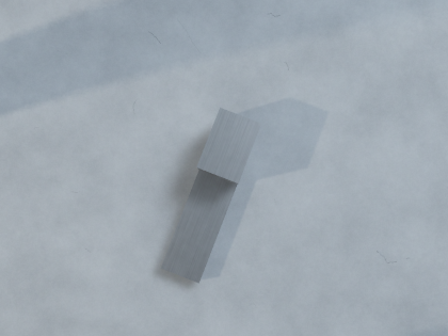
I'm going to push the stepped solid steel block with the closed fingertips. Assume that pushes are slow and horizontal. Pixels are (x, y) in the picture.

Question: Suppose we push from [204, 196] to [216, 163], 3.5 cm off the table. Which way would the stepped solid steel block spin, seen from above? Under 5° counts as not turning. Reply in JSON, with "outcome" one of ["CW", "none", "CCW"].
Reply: {"outcome": "none"}
